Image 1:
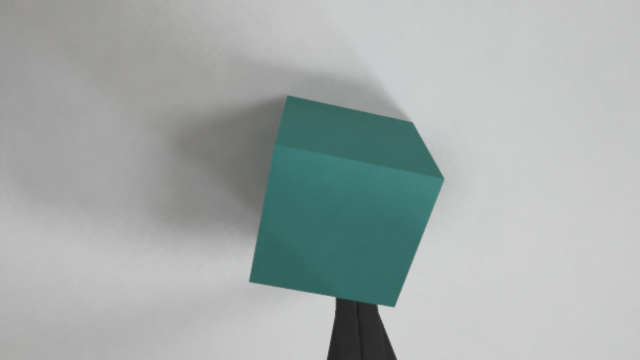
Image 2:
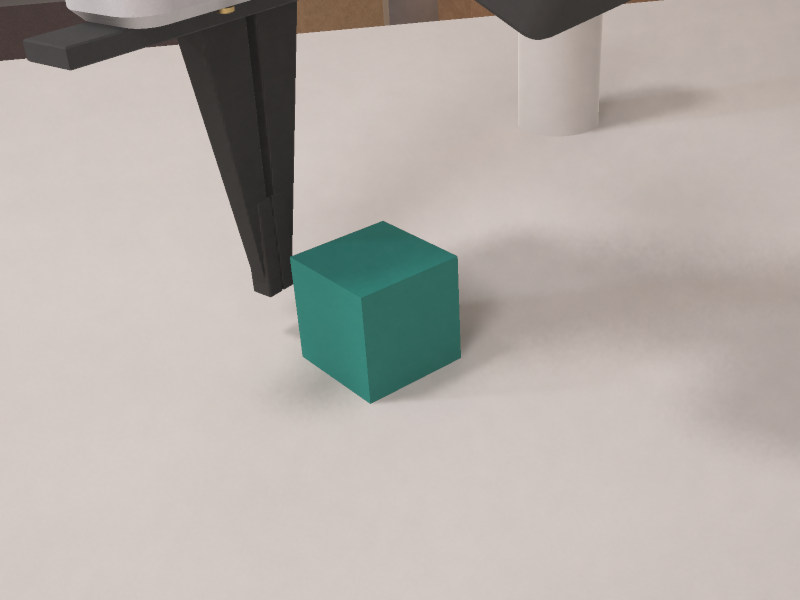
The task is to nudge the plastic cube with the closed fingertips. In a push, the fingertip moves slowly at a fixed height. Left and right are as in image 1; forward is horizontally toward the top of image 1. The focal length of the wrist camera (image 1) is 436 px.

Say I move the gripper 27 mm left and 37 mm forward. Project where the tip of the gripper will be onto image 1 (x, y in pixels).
(263, 206)

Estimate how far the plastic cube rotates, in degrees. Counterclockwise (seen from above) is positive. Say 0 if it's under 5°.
-28

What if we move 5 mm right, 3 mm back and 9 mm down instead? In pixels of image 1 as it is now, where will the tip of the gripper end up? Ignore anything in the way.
(367, 294)

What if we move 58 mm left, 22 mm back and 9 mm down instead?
(189, 334)

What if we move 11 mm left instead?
(322, 305)

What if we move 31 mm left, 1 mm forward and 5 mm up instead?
(256, 314)

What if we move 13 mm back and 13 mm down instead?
(351, 307)
